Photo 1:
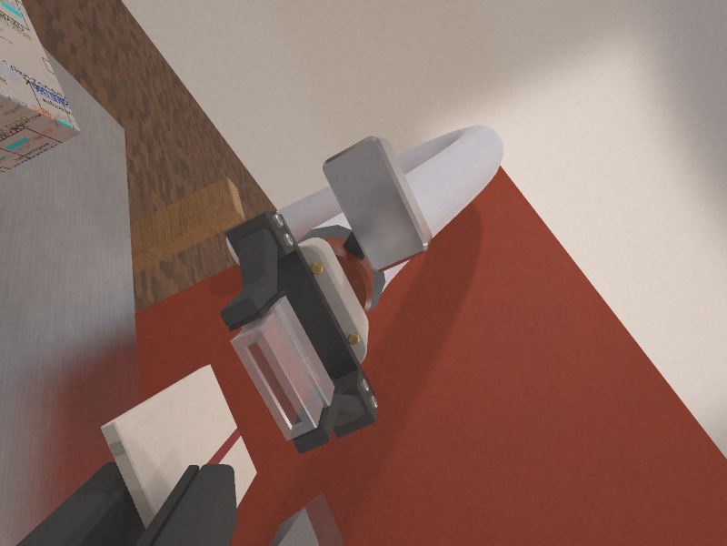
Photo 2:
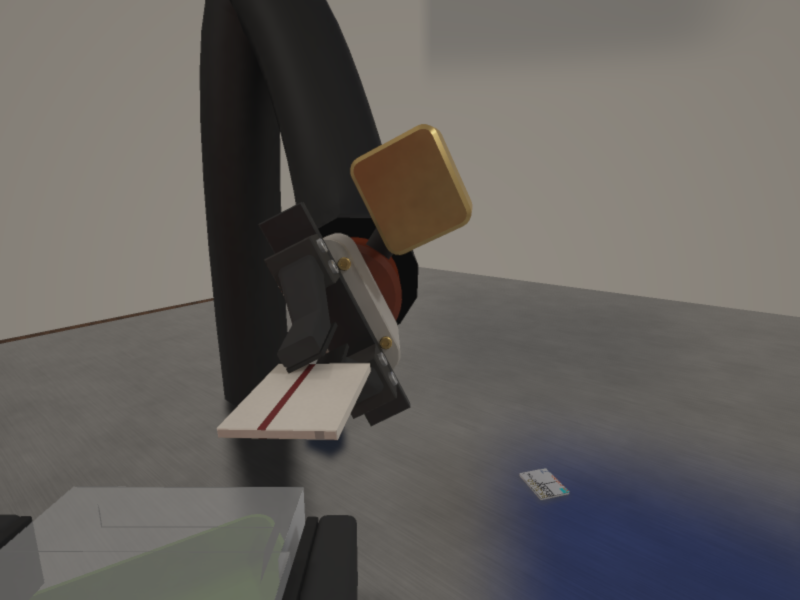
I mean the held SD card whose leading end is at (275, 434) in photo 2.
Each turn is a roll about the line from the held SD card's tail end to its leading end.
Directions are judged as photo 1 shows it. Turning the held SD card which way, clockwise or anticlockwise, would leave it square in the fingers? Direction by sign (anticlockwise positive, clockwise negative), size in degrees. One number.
-23
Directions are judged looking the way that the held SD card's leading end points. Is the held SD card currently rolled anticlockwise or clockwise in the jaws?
anticlockwise
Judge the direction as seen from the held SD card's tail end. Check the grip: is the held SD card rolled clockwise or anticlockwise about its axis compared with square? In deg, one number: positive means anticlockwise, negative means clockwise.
23
